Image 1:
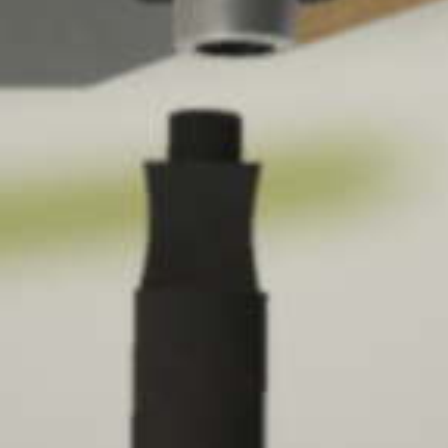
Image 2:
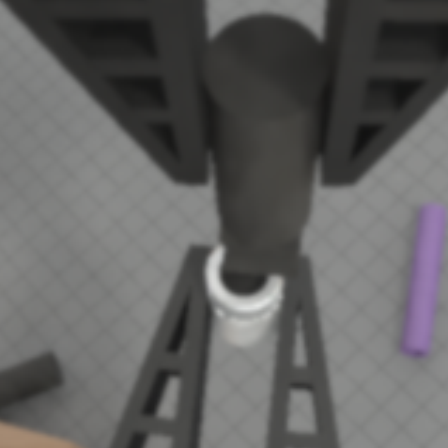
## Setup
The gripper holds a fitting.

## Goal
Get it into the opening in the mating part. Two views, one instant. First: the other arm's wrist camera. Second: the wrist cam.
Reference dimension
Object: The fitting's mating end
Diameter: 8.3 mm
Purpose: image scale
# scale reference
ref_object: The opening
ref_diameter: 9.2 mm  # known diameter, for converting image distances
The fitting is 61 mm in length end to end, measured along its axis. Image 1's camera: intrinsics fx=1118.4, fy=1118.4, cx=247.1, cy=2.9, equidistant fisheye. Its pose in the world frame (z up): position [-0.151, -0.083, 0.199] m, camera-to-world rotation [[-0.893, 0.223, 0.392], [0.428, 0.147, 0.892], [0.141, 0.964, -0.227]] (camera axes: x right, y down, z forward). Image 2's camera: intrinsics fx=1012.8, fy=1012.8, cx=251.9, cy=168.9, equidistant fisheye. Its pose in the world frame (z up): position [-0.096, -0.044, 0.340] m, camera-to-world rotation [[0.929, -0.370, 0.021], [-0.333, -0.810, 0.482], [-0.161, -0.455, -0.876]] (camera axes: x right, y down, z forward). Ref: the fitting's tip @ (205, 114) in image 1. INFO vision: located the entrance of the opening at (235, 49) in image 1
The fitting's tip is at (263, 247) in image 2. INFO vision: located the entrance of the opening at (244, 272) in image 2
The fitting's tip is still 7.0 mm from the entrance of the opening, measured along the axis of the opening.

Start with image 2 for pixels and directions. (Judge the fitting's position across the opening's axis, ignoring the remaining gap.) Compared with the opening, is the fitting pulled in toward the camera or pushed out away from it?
Pushed out

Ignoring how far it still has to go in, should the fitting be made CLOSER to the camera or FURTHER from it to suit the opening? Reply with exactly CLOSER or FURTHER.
CLOSER

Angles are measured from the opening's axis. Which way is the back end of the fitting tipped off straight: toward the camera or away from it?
The back end is tipped toward the camera.

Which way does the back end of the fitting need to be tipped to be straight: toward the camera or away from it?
The back end needs to be tipped away from the camera.

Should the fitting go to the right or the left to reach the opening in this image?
The left

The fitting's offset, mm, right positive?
3.7 mm

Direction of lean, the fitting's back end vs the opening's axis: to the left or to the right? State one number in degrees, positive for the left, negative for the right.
-1
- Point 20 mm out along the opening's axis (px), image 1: (235, 230)
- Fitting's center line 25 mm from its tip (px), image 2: (264, 190)
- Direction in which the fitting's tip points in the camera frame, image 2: [0.01, 0.41, 0.91]
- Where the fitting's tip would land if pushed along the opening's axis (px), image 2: (264, 262)
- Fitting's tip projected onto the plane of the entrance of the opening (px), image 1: (205, 53)

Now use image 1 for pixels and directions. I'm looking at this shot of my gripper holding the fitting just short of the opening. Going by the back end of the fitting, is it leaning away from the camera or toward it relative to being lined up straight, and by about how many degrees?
Toward the camera, 2°

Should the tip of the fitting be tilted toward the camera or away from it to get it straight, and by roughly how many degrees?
Toward the camera, 2°
